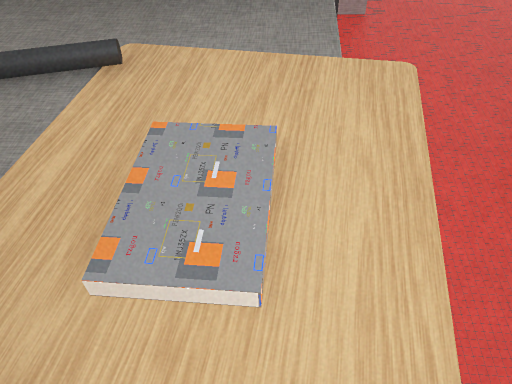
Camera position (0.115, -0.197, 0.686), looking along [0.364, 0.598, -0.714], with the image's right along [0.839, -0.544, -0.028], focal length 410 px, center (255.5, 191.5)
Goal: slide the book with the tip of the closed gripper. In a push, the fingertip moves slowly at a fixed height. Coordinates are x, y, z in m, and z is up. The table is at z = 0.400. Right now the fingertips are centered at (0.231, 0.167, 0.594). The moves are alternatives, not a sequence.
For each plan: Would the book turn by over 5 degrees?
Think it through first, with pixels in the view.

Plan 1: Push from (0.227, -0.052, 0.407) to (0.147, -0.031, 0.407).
Center of mass: (197, 198)
Path: (285, 271) to (182, 301)
Looking along the push, its line passes 0.099 m left of the center of mass.
Pushing on the left turns it clockwise.
Answer: Yes

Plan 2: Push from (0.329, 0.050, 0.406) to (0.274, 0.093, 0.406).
Center of mass: (197, 198)
Path: (306, 156) to (240, 153)
Looking along the push, its line passes 0.072 m right of the center of mass.
Pushing on the right turns it counterclockwise.
Answer: Yes

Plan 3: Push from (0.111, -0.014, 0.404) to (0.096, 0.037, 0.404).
Center of mass: (197, 198)
Path: (130, 311) to (90, 272)
Looking along the push, its line passes 0.110 m left of the center of mass.
Pushing on the left turns it clockwise.
Answer: Yes
